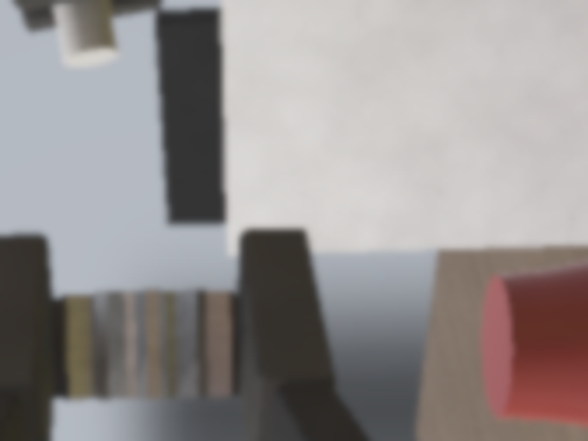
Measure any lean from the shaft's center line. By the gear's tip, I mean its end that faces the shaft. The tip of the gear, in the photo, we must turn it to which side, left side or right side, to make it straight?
left

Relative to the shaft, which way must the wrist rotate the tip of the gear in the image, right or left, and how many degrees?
Left, 9 degrees

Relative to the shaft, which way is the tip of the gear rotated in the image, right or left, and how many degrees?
Right, 9 degrees

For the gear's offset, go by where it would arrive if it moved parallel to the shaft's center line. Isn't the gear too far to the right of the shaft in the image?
Yes
